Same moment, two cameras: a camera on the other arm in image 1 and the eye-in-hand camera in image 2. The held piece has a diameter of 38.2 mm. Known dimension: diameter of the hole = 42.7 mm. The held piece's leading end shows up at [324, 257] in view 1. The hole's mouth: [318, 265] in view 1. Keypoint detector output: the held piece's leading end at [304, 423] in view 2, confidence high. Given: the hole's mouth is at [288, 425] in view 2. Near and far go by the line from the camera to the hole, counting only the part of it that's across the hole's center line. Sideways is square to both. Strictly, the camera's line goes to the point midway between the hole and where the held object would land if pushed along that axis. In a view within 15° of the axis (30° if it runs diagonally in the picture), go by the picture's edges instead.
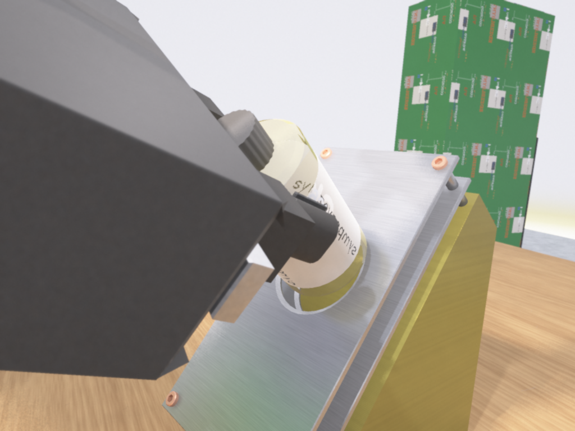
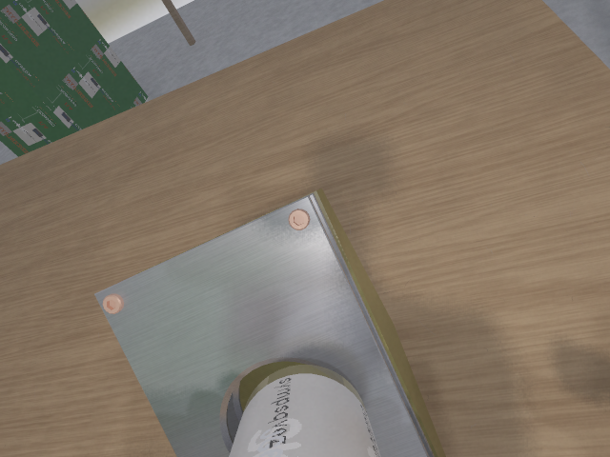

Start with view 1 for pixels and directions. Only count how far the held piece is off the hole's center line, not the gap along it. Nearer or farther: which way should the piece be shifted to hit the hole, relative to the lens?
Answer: Farther

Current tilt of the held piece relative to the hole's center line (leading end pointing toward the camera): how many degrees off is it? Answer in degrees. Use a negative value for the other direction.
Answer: -7

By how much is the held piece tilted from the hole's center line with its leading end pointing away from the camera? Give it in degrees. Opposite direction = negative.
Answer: 7

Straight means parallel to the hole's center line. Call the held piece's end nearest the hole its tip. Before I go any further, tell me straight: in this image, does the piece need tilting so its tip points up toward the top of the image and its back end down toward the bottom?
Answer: Yes

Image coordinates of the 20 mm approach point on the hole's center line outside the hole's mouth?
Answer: [292, 242]

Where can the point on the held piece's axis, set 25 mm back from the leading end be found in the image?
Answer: [299, 224]

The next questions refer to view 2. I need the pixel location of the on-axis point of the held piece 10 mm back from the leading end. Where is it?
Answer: [304, 441]

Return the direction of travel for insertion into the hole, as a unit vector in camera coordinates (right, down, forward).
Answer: [0.11, -0.13, 0.99]

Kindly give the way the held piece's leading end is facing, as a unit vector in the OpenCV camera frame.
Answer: [0.00, -0.02, 1.00]

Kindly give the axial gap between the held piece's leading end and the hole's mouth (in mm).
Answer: 7.1

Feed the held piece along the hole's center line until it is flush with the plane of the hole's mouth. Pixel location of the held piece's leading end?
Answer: [307, 410]

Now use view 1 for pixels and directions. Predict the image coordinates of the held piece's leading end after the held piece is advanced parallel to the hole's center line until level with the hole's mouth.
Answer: [333, 265]
